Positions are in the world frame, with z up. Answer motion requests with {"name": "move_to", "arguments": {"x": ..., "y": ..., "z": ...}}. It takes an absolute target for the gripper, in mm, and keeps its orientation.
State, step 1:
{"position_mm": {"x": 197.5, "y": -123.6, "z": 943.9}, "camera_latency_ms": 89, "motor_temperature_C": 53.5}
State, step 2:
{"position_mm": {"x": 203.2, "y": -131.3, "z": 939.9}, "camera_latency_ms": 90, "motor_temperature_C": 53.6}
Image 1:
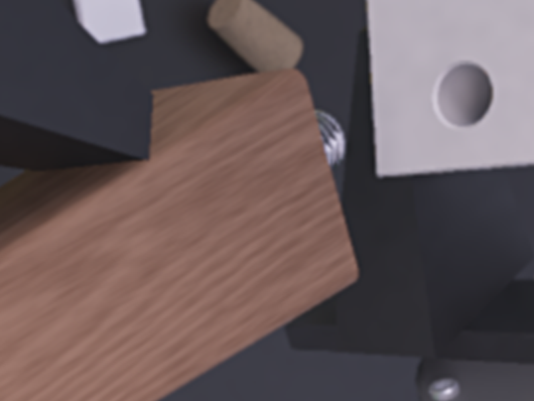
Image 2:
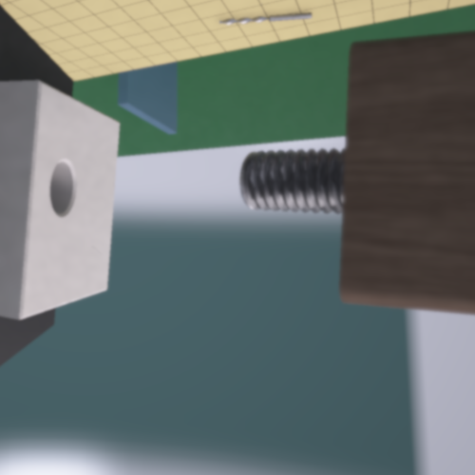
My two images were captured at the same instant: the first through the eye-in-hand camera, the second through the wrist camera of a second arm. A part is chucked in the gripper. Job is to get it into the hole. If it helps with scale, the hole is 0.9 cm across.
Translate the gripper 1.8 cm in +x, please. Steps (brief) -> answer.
Now at {"x": 203.2, "y": -131.3, "z": 939.9}
Move by {"x": 18.0, "y": 0.0, "z": 0.0}
x: 203.2 + 18.0 = 221.2
y: -131.3 + 0.0 = -131.3
z: 939.9 + 0.0 = 939.9
So: {"name": "move_to", "arguments": {"x": 221.2, "y": -131.3, "z": 939.9}}
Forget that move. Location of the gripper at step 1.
{"x": 197.5, "y": -123.6, "z": 943.9}
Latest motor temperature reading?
53.6 C
